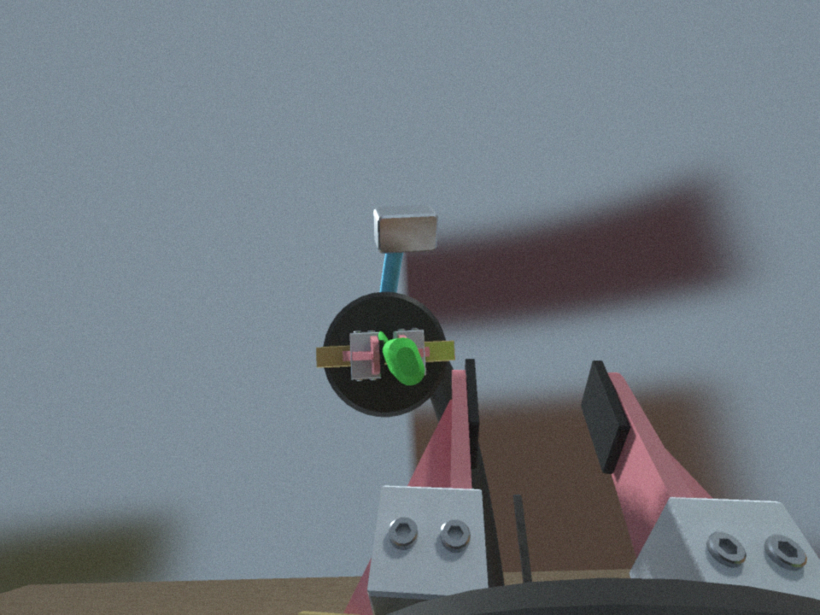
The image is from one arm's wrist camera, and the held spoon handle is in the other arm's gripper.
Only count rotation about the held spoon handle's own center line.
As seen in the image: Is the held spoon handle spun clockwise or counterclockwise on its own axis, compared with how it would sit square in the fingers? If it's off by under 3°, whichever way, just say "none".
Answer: Counterclockwise

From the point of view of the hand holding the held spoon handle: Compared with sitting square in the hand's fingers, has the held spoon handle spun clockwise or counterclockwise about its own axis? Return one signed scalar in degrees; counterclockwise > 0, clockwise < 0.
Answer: -18.6

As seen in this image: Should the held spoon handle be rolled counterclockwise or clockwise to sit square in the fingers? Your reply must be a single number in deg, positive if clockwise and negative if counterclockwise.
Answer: 18.6
